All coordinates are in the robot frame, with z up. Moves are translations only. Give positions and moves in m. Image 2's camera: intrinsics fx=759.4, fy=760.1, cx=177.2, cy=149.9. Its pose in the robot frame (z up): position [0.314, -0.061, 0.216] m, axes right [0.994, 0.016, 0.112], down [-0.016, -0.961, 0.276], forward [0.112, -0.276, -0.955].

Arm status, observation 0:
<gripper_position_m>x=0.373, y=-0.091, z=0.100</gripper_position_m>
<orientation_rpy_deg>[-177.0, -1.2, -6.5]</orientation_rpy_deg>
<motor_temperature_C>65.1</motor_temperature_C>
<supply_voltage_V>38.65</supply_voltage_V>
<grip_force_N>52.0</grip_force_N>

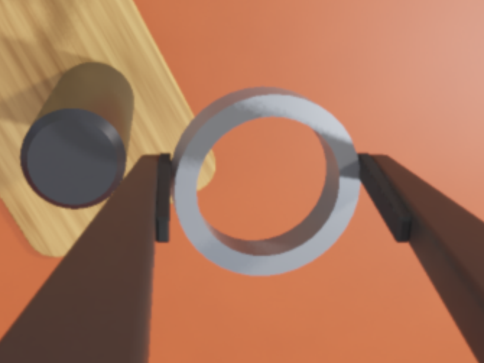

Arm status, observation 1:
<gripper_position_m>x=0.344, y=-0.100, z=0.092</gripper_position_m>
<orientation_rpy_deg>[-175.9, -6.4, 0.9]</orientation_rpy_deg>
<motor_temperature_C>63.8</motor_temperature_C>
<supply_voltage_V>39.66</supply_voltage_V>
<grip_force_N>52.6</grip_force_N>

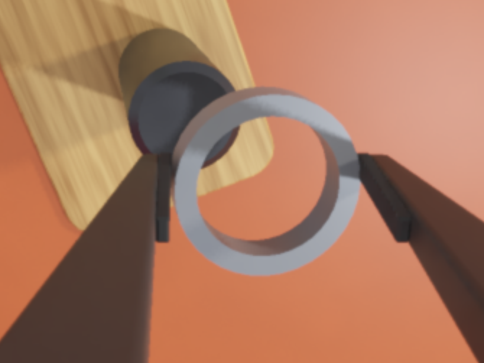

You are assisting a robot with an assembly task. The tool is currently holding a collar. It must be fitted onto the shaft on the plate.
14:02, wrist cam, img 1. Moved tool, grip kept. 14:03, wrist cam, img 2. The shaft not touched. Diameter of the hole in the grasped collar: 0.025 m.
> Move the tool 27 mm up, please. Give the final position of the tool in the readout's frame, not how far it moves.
x=0.344, y=-0.100, z=0.119

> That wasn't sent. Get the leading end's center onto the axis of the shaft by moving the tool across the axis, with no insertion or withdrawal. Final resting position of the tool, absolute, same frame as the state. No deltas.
x=0.334, y=-0.096, z=0.092

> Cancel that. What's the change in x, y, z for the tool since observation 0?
x=-0.029, y=-0.009, z=-0.008
